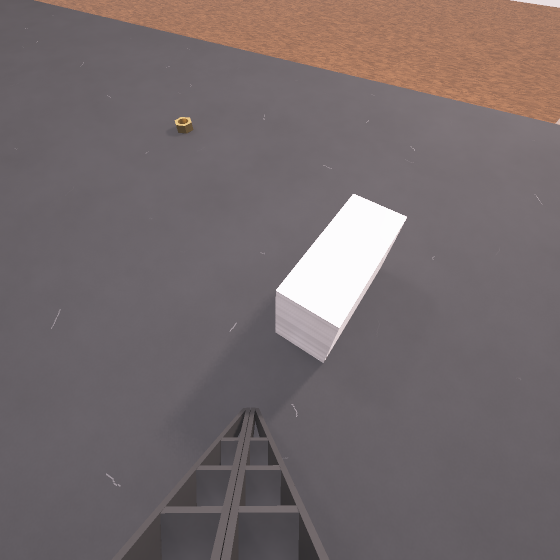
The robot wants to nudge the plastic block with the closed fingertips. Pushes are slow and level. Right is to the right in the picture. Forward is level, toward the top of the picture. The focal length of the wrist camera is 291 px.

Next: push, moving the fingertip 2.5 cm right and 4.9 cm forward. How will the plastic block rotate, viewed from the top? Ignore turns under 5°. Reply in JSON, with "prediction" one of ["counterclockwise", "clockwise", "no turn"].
{"prediction": "clockwise"}

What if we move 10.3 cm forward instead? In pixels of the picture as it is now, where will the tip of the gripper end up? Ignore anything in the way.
(260, 228)
